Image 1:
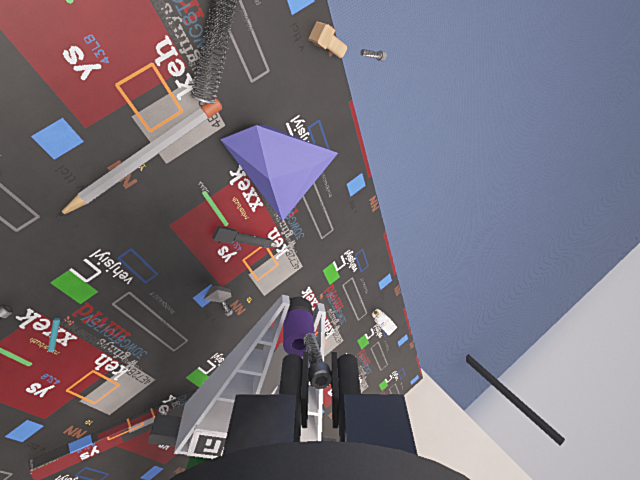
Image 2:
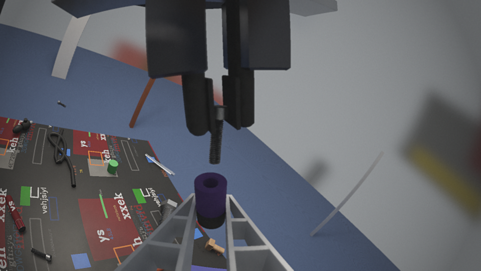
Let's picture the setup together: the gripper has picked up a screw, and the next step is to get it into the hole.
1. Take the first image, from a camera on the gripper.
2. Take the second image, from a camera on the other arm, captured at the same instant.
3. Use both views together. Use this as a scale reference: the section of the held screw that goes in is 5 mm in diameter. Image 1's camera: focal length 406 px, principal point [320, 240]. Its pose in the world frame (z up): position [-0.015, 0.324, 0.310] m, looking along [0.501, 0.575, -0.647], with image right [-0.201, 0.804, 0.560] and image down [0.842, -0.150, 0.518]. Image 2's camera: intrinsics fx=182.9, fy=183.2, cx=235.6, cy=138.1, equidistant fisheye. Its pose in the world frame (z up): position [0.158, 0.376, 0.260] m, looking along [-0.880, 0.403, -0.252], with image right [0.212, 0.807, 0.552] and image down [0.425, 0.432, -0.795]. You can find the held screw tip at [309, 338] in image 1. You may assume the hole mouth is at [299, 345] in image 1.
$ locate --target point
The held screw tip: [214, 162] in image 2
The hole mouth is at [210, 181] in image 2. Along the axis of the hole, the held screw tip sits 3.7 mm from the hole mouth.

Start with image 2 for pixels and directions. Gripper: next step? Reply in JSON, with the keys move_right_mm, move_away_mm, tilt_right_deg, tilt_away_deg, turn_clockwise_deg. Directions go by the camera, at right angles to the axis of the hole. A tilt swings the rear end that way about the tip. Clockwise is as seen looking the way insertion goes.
{"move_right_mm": -1.4, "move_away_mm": -8.2, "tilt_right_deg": -3, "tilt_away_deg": -10, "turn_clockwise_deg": 0}
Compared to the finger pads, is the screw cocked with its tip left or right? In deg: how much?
left, 11 degrees
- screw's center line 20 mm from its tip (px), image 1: [319, 373]
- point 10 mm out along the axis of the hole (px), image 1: [300, 365]
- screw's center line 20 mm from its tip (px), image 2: [218, 114]
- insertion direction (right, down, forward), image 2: [-0.08, 0.90, 0.42]
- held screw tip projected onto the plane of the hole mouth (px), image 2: [214, 169]
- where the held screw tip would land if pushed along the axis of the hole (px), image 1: [309, 331]
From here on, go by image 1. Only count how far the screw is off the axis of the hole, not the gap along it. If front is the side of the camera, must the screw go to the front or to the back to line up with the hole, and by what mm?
To the back, 7.3 mm.
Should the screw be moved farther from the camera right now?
Yes
